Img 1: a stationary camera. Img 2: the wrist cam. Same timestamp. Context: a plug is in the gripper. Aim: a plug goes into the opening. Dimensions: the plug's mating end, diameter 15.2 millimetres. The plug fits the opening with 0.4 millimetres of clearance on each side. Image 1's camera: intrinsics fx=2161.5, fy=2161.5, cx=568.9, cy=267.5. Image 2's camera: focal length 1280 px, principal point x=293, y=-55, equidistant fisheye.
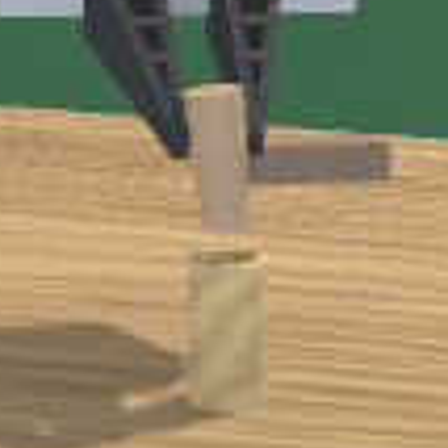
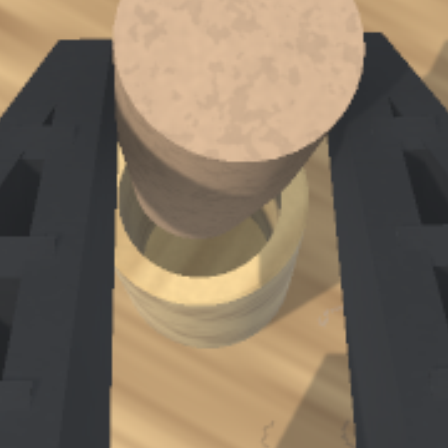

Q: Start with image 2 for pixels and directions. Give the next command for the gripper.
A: Tilt the plug's top 6 deg left, pivoting on its tip. Then guide it straight in.

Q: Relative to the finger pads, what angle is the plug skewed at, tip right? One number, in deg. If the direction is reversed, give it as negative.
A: -6
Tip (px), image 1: x=227, y=226
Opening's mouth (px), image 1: x=227, y=257
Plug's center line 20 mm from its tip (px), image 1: x=219, y=154
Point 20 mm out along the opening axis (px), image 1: x=226, y=185
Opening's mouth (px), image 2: x=199, y=197
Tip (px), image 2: x=196, y=176
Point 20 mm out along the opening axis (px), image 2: x=193, y=143
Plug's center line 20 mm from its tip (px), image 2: x=215, y=115
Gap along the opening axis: 8.6 mm
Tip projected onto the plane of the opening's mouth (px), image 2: x=199, y=197
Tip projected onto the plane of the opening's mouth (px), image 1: x=227, y=257
